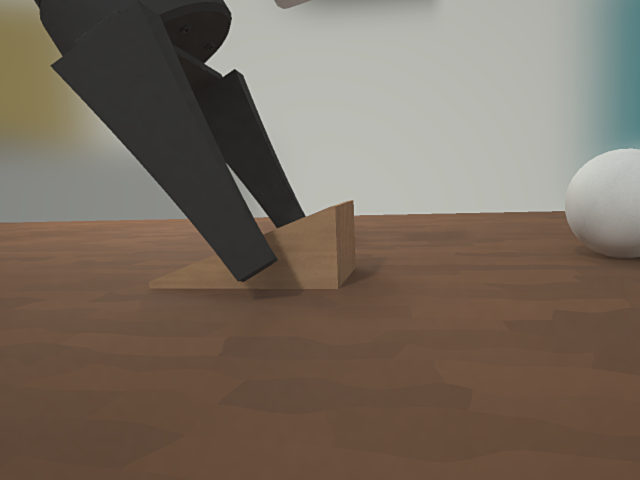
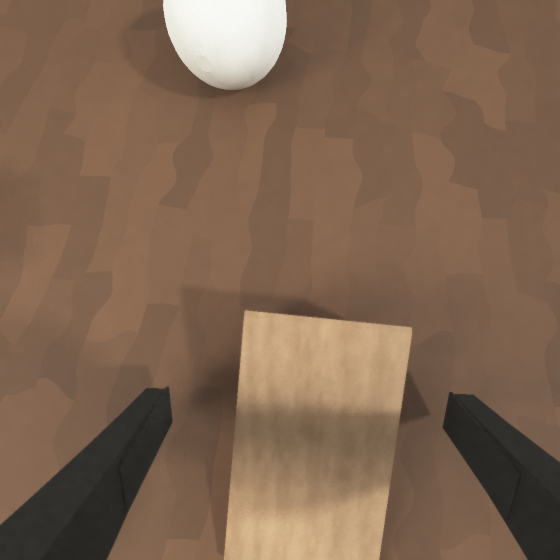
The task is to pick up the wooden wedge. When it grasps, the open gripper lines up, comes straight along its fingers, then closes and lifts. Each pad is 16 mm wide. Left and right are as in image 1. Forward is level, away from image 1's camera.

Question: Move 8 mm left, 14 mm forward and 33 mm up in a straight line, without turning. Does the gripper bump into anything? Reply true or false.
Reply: false
